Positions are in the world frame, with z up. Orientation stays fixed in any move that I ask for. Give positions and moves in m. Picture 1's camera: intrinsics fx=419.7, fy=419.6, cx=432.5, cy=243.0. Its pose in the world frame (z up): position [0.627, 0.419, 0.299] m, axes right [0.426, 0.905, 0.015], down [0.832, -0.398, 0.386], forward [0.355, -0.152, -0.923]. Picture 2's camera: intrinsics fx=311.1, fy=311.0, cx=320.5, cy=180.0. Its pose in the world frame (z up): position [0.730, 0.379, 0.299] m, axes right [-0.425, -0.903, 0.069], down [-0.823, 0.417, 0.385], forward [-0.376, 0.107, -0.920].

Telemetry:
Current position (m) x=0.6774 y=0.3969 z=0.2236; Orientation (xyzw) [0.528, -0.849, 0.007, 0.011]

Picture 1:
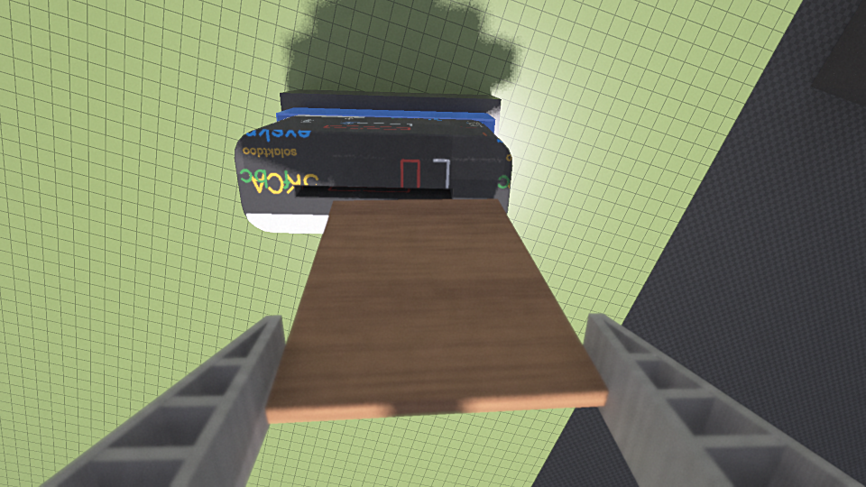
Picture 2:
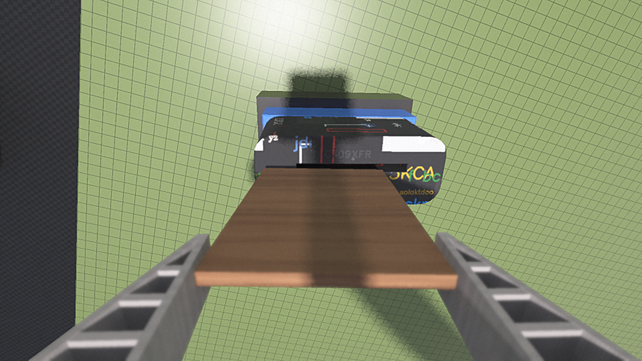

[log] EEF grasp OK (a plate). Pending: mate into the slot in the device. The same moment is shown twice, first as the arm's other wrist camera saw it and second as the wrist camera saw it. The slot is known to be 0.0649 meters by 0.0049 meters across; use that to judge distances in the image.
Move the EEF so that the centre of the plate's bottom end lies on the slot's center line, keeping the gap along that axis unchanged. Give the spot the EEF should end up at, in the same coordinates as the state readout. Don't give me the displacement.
x=0.6683 y=0.3815 z=0.2236
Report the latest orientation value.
[0.528, -0.849, 0.007, 0.011]
